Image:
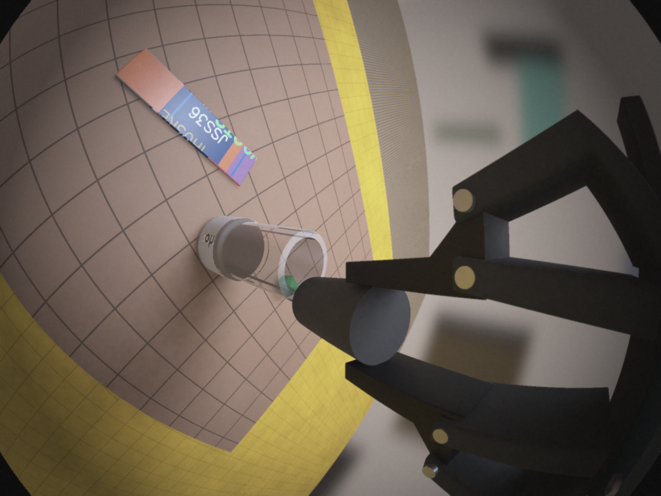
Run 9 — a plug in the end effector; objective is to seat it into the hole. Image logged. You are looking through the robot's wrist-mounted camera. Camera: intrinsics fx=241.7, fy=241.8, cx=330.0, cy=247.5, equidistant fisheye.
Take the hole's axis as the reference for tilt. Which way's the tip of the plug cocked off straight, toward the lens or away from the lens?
Away
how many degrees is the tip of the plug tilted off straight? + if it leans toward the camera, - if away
-24°
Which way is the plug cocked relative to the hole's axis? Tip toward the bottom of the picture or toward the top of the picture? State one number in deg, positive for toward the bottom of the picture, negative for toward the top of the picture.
2
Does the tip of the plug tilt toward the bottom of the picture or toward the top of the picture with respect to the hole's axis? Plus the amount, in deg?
down, 2°
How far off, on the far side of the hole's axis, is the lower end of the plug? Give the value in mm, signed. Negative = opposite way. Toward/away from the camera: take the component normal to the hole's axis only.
9.0
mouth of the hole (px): [305, 267]
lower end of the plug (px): [316, 302]
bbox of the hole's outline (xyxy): [284, 237, 323, 295]
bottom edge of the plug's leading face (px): [308, 327]
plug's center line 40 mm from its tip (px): [373, 321]
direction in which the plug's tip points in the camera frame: [-0.55, 0.02, 0.83]
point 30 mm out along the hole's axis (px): [362, 281]
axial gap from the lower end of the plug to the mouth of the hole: 5.3 mm
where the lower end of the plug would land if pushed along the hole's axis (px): [307, 299]
